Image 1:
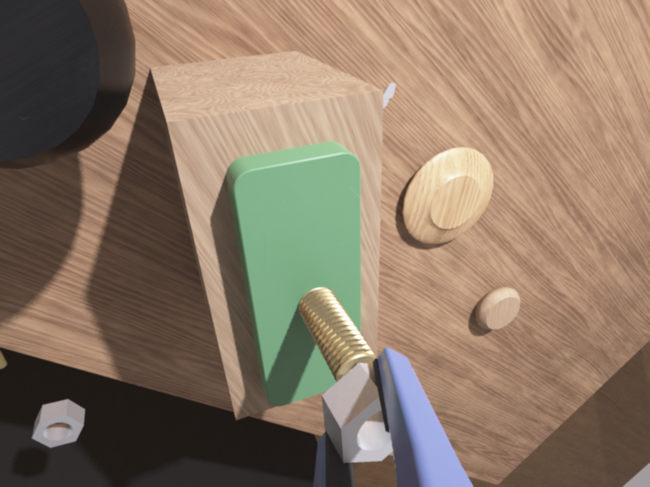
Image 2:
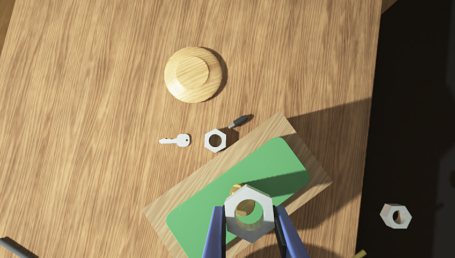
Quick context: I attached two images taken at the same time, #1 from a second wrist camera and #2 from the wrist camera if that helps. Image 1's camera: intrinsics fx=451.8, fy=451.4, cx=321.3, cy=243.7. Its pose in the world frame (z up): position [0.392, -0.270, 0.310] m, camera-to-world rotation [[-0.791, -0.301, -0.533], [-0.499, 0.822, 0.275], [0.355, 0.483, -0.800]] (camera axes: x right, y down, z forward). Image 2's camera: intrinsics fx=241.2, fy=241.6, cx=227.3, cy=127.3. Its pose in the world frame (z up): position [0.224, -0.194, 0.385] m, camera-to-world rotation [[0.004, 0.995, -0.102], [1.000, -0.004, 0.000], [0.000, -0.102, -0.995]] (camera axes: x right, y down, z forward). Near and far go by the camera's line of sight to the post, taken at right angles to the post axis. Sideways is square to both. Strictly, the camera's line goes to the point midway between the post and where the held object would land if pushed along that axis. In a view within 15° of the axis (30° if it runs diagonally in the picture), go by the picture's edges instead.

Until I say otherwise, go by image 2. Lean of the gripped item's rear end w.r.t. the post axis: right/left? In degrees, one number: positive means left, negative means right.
4

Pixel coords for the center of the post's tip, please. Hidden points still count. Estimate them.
(242, 204)

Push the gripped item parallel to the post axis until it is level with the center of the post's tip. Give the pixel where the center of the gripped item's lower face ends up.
(247, 206)

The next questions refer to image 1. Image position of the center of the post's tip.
(358, 372)

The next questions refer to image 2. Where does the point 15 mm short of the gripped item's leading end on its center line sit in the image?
(249, 214)

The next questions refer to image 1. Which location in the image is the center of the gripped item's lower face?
(359, 396)

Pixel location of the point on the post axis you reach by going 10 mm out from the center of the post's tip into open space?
(368, 390)

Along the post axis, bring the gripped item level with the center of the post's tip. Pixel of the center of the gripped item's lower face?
(350, 379)

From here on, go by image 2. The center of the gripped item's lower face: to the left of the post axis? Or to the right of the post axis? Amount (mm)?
right, 3.8 mm

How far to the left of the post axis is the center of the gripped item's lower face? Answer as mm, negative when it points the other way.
-3.8

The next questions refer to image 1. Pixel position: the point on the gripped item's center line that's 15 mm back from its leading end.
(378, 425)

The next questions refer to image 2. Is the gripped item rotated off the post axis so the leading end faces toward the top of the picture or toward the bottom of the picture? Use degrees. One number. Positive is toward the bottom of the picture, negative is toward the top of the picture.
1

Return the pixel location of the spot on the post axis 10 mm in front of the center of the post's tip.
(243, 206)

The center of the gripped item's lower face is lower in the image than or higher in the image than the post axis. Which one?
lower

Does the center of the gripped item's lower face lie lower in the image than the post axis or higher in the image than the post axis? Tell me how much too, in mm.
lower, 1.9 mm

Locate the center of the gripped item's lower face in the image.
(248, 209)

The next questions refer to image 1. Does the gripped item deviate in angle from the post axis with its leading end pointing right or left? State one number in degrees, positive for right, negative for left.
-4

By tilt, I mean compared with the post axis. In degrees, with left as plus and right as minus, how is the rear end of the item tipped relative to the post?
-4°

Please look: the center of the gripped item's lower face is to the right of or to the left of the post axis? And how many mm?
left, 4.2 mm

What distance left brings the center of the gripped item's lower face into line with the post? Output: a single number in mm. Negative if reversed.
-4.2

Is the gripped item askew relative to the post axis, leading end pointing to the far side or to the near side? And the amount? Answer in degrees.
far side, 1 degree
